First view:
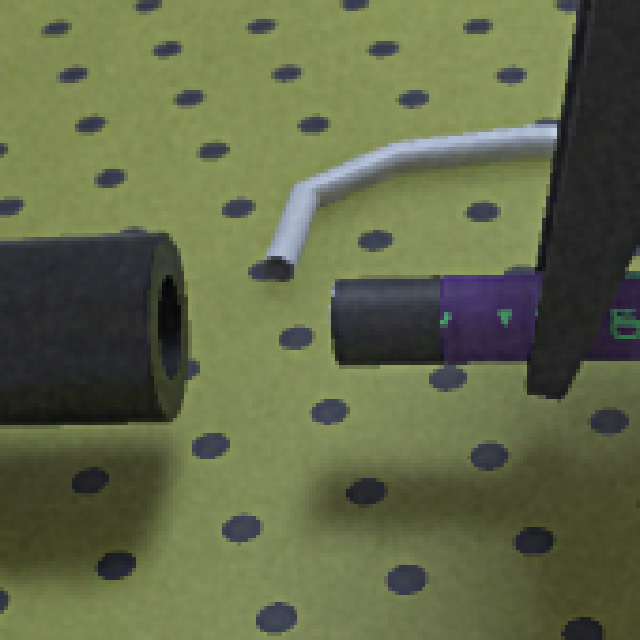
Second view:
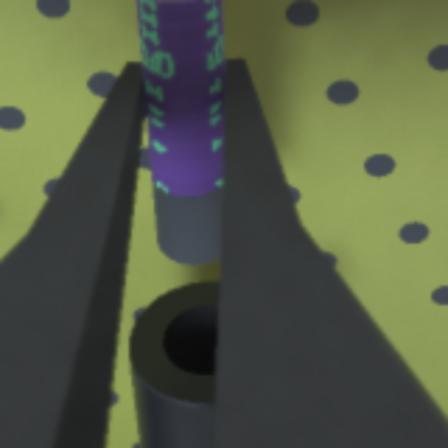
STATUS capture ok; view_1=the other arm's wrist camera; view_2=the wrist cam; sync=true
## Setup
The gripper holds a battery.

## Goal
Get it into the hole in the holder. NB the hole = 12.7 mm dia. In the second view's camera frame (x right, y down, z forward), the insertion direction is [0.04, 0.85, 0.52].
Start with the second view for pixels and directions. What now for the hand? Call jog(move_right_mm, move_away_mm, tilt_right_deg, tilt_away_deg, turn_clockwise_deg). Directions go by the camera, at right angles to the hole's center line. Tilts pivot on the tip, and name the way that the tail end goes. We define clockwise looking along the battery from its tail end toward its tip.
jog(0.5, -0.7, 0, 0, 0)
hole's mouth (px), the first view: (170, 327)
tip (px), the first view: (336, 322)
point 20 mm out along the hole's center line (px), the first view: (335, 321)
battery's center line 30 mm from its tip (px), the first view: (590, 317)
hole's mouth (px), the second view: (205, 339)
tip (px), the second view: (194, 238)
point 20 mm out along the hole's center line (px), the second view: (198, 241)
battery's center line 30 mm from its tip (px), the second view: (183, 68)
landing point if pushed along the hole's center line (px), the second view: (201, 336)
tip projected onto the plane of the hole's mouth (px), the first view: (171, 328)
